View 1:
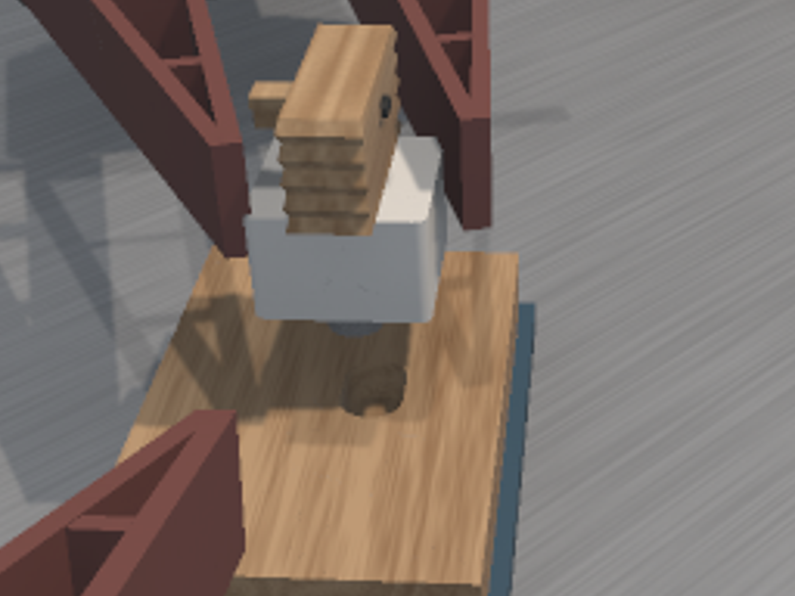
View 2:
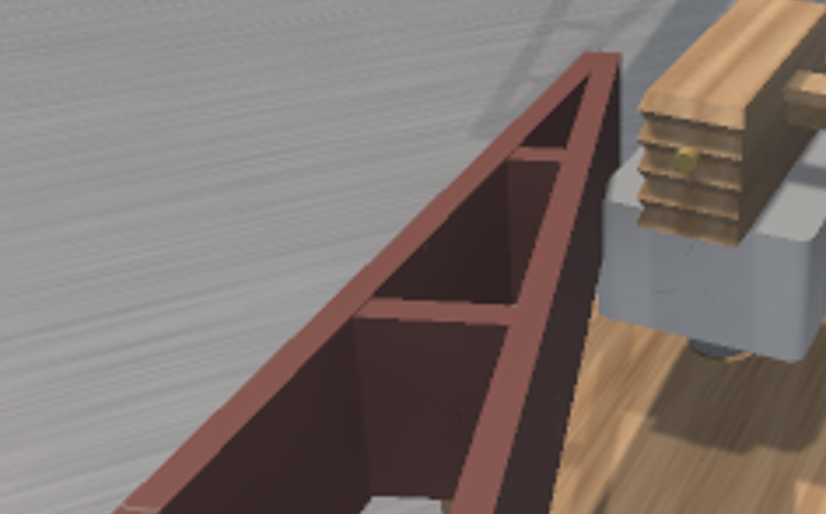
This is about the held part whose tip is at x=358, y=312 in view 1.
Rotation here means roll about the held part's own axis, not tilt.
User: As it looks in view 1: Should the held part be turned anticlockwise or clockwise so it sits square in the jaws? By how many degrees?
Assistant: anticlockwise, 18°

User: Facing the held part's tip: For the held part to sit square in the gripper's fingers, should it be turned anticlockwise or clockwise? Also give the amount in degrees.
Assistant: clockwise, 18°
